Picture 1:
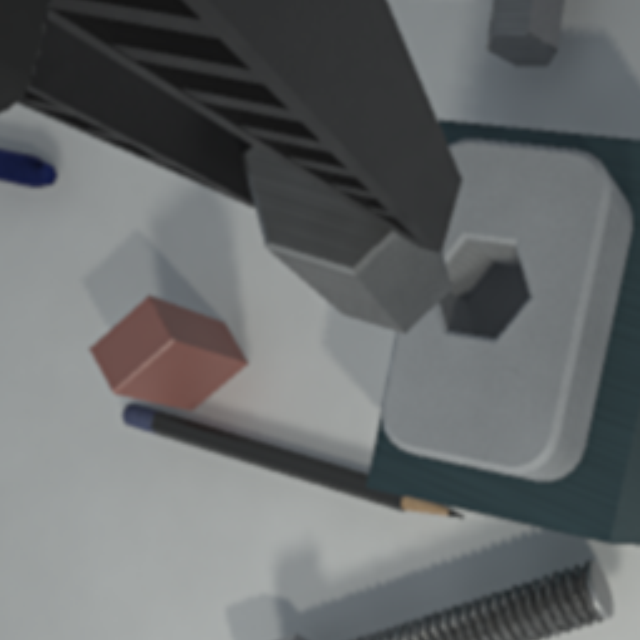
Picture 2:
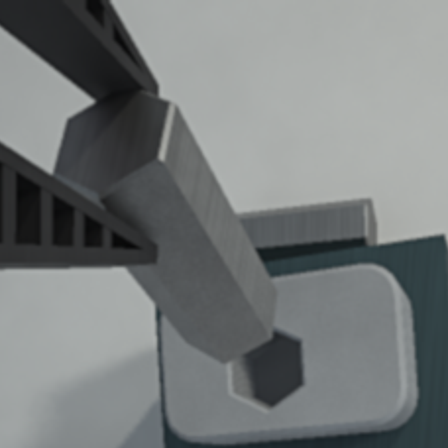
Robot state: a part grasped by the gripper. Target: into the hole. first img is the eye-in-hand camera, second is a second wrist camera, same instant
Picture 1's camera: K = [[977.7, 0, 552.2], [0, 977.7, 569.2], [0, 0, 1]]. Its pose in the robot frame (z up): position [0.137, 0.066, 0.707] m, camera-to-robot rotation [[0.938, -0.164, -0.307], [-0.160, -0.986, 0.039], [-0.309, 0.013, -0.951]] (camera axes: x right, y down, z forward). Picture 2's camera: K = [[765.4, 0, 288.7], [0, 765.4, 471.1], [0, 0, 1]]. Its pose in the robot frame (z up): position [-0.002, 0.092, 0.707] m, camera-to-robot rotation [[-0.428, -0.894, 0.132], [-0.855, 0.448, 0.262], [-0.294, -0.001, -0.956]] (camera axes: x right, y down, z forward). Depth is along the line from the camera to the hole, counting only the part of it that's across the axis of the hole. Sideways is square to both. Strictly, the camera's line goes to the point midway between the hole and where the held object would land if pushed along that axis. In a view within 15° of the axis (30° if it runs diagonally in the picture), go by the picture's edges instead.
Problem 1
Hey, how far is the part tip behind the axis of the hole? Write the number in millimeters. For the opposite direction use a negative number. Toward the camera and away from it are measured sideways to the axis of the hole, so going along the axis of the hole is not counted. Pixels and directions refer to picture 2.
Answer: -6
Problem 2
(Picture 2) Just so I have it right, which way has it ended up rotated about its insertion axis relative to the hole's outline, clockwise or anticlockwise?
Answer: Clockwise
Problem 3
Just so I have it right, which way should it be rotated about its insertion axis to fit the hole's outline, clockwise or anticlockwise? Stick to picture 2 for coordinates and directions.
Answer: Anticlockwise
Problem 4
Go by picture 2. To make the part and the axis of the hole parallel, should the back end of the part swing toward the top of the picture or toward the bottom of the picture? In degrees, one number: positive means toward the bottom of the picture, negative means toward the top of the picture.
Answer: 18
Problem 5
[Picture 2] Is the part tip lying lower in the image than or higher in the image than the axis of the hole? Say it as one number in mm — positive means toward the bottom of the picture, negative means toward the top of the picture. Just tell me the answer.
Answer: -8
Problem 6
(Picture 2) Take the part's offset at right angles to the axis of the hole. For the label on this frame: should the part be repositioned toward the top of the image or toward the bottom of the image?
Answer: Bottom
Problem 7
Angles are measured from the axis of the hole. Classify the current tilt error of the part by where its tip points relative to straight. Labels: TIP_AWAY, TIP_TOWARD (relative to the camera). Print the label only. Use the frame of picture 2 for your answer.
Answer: TIP_TOWARD
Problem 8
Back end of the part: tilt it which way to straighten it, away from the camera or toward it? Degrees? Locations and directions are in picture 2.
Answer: Toward the camera, 10°
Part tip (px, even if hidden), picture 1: (389, 270)
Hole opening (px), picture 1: (479, 287)
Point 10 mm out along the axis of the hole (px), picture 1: (463, 276)
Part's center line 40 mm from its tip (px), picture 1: (354, 217)
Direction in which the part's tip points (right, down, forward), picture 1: [-0.03, -0.10, 0.99]
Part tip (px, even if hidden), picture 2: (233, 319)
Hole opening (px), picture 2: (265, 367)
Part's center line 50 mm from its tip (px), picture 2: (134, 172)
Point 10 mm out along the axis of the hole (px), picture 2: (253, 362)
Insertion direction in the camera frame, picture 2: [0.29, 0.00, 0.96]
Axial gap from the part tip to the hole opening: 49 mm
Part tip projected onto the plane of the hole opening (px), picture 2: (293, 351)
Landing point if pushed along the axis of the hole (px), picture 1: (486, 327)
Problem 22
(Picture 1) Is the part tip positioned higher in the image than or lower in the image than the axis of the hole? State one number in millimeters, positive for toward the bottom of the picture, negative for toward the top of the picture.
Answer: 10
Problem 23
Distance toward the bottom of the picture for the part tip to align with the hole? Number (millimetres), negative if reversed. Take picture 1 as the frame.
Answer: -10
